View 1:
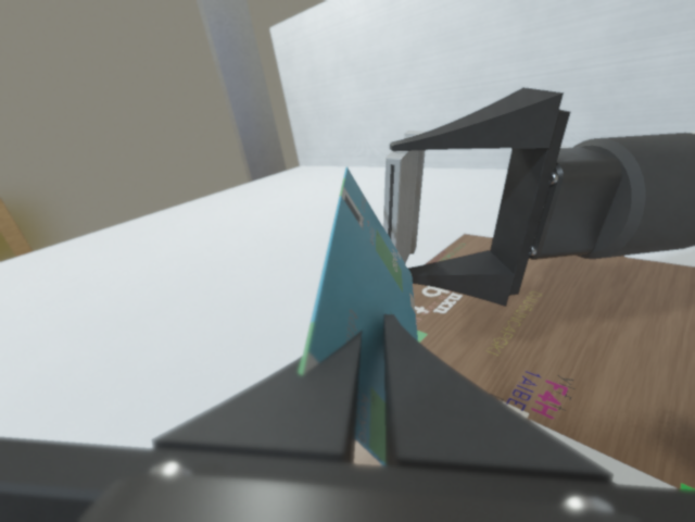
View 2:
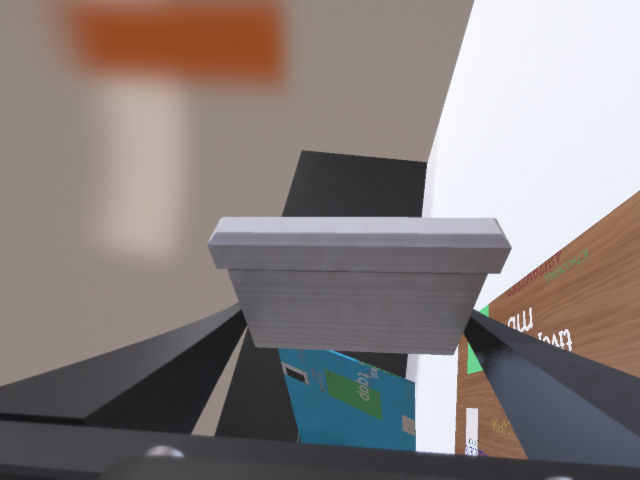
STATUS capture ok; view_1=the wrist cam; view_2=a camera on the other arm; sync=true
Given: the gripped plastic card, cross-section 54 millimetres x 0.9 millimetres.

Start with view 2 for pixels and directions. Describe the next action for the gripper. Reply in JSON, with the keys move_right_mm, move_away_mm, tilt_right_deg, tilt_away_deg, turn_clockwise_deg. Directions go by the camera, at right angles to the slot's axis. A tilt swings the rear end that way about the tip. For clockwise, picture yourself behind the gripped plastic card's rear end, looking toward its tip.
{"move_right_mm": 5.7, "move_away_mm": -1.6, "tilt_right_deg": -5, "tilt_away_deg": 16, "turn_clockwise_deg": 28}
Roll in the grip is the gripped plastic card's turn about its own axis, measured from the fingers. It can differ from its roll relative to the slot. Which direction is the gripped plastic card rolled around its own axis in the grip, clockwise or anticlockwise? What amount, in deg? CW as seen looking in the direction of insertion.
anticlockwise, 29°
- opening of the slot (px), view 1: (389, 230)
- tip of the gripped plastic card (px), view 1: (381, 225)
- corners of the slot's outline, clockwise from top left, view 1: (390, 166), (394, 166), (389, 284), (385, 283)
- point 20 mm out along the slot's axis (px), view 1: (375, 253)
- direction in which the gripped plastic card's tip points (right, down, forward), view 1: [0.08, -0.60, 0.80]
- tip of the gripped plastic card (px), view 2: (334, 351)
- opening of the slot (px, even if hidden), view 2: (351, 342)
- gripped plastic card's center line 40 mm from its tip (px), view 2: (346, 430)
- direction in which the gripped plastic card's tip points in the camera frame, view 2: [-0.14, -0.90, -0.42]
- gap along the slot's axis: 8.2 mm
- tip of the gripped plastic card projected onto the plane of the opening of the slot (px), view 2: (333, 338)
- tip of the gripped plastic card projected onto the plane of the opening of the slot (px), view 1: (387, 217)
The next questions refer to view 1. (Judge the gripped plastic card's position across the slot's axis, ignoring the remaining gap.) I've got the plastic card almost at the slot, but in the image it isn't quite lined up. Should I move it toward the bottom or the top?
bottom
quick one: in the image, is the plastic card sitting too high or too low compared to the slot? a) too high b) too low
a
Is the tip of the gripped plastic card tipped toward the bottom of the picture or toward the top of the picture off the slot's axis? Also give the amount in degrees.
up, 5°
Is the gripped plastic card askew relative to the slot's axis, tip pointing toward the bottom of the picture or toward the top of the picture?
up
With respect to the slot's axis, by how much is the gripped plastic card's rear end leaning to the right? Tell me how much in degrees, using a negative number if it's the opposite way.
16
